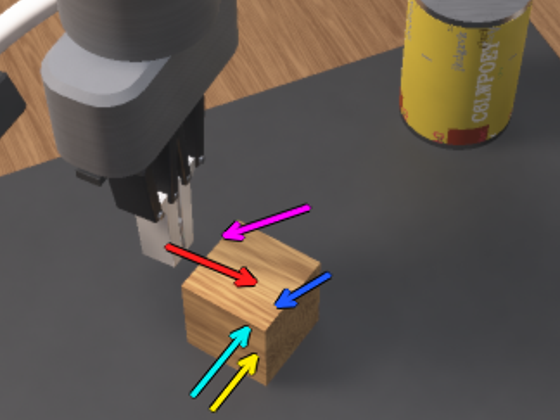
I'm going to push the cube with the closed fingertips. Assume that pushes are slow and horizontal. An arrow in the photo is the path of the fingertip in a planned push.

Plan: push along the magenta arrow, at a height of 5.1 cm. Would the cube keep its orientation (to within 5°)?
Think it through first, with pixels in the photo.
The push goes from (307, 207) to (226, 235).
In the photo, it goes mostly left.
The center of mass is at (252, 303). Projected to the push's height, it's at (251, 278).
The push's line passes above the center of mass.
Pushing left, above the center of mass, turns it counterclockwise.
Answer: No.
